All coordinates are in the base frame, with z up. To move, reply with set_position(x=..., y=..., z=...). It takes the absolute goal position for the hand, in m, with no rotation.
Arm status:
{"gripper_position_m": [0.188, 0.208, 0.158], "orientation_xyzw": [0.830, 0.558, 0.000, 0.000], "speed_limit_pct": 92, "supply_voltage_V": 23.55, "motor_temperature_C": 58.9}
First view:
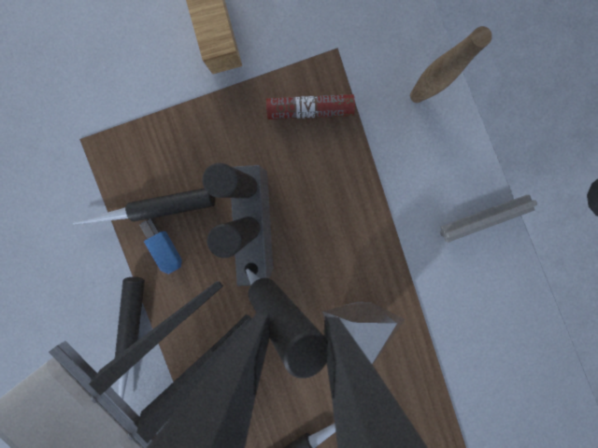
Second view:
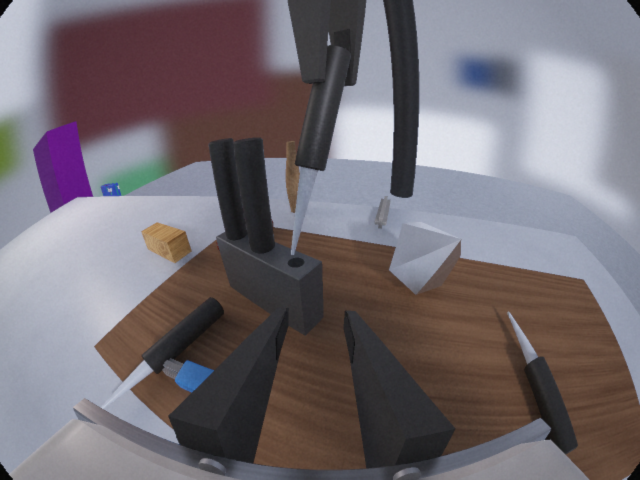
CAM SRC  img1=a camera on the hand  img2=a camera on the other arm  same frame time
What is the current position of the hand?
[0.188, 0.208, 0.158]

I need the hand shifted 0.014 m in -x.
set_position(x=0.174, y=0.208, z=0.158)
